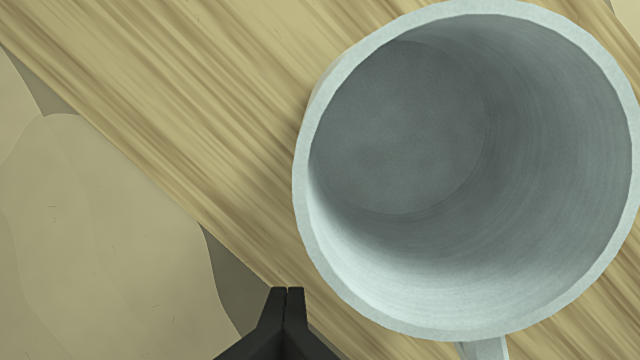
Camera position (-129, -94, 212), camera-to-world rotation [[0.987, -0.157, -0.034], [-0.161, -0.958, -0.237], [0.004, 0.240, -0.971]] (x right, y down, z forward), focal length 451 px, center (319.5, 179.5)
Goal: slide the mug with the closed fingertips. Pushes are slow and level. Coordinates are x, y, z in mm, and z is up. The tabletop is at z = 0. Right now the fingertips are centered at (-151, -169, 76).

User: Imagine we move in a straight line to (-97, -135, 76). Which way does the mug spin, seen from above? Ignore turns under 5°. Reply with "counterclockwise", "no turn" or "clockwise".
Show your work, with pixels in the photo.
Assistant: The push goes from (287, 305) to (438, 184).
In the photo, it goes mostly right.
The center of mass is at (420, 160). Projected to the push's height, it's at (442, 180).
The push's line passes through the center of mass.
Pushing right, through the center of mass, slides it with almost no turn.
Answer: no turn
